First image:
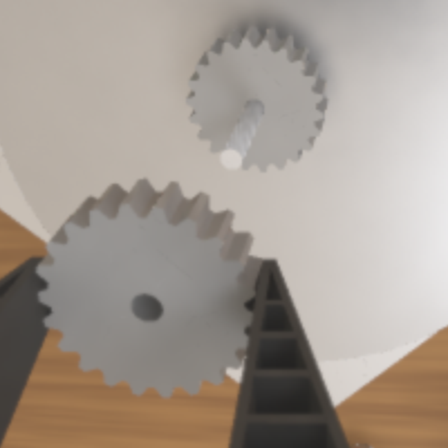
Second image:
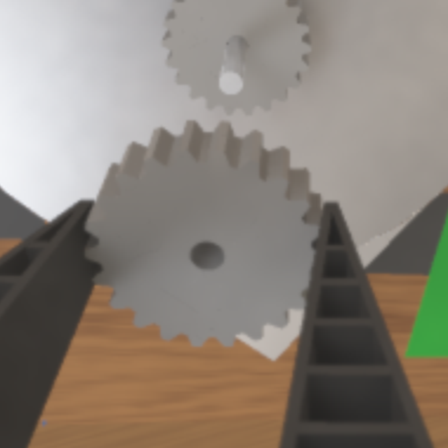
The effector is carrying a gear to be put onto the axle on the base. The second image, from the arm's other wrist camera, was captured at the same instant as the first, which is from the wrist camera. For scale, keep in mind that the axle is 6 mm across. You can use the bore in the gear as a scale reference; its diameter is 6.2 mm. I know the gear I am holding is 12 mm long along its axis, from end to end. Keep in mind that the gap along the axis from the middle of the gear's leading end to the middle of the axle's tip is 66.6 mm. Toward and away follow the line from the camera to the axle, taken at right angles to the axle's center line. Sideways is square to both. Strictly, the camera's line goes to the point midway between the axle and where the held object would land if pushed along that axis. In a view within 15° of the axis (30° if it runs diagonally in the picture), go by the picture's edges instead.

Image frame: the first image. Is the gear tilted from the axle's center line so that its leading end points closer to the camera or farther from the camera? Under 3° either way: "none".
farther

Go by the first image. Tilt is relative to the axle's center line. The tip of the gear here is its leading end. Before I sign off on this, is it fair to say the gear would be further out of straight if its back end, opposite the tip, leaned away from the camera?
No

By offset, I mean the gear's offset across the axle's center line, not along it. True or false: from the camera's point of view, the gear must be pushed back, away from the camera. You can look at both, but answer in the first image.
True

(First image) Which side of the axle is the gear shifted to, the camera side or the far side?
The camera side, 6 mm.

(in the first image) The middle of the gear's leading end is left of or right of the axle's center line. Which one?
left

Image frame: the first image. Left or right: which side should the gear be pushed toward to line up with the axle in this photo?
right

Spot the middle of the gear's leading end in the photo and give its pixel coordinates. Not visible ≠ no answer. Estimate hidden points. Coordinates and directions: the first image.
[162, 277]

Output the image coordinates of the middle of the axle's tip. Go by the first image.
[231, 159]

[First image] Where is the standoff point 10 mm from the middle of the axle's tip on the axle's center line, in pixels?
[223, 176]

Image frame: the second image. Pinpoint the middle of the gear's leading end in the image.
[213, 221]

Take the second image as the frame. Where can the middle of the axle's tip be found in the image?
[230, 83]

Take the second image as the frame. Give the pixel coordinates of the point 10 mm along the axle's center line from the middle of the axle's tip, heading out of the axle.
[228, 96]

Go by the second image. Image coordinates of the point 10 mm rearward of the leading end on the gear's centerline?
[208, 250]

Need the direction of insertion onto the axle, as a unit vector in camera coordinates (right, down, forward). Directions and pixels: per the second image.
[-0.12, -0.48, 0.87]

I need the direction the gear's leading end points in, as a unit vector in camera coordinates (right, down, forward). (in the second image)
[-0.09, -0.56, 0.83]

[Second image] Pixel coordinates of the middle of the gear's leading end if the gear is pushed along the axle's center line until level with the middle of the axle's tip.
[231, 106]

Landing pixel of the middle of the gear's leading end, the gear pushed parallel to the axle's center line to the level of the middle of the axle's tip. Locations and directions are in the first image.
[230, 138]

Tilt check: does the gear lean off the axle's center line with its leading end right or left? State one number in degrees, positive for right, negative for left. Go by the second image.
0.4
